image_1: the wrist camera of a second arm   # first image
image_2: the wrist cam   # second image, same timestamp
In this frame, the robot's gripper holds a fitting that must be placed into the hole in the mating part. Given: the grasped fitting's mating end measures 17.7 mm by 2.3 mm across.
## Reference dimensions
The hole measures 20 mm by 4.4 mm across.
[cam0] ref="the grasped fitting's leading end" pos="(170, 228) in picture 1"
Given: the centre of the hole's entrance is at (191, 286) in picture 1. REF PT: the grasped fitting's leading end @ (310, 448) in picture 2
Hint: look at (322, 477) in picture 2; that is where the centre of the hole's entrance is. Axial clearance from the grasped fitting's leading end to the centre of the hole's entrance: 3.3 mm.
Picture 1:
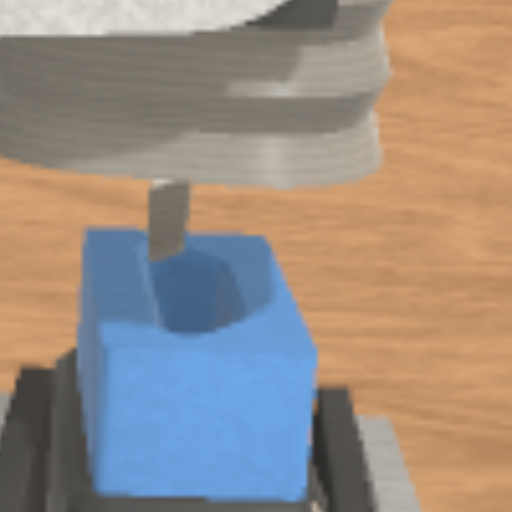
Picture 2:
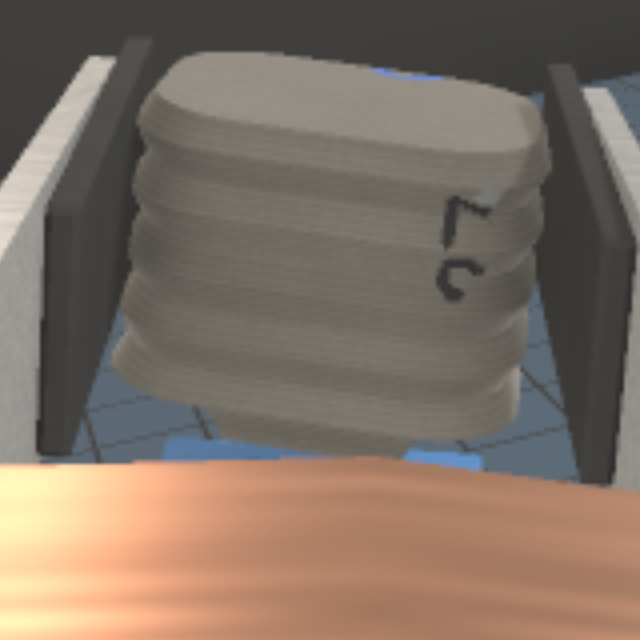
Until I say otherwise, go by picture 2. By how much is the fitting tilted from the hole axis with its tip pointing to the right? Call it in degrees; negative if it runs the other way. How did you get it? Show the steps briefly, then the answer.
Tip at (310, 448)
30 mm back along its center line: (351, 106)
If it were straight, that would be at (333, 105)
The difference has a component of 18.0 px to the right
At about 12.16 px/mm, that's 18.0 / 12.16 = 1.5 mm
Its tail end leans asin(1.5 / 30) = 3° that way, so its tip points to the left
Answer: -3
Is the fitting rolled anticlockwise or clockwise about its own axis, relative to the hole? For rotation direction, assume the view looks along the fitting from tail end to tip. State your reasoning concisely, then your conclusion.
Across its tip, its midline runs from (228, 435) to (393, 460)
Matched to the hole, that would run from (227, 439) to (393, 456)
So it's rolled about 7° clockwise
Answer: clockwise
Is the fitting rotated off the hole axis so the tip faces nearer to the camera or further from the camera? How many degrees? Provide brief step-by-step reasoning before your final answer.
Tip at (310, 448)
30 mm back along its center line: (351, 106)
If it were straight, that would be at (333, 105)
The difference has a component of 0.1 px further from the camera
At about 3.27 px/mm, that's 0.1 / 3.27 = 0.0 mm
Its tail end leans asin(0.0 / 30) = 0° that way
Answer: 0 degrees
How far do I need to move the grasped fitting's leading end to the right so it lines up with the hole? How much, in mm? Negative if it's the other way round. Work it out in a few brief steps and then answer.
Tip at (310, 448), hole at (322, 477)
Gap along the axis ≈ 3.3 mm
Pushed straight in, it lands at (308, 484)
Its miss has a component of 14.1 px to the left
Scale that way ≈ 11.73 px/mm
Offset = 14.1 / 11.73 = 1.2 mm
Answer: +1.2
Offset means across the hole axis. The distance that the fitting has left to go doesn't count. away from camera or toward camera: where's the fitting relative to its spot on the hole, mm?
toward camera, 1.5 mm
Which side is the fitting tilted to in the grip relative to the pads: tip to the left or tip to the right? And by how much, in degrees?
3 degrees left
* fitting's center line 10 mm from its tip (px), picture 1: (182, 71)
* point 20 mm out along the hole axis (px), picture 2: (338, 254)
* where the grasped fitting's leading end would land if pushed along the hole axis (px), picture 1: (166, 279)
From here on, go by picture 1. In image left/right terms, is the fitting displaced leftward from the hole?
Yes
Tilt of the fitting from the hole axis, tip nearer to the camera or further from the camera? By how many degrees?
3 degrees further
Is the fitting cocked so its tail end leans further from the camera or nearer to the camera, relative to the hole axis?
nearer
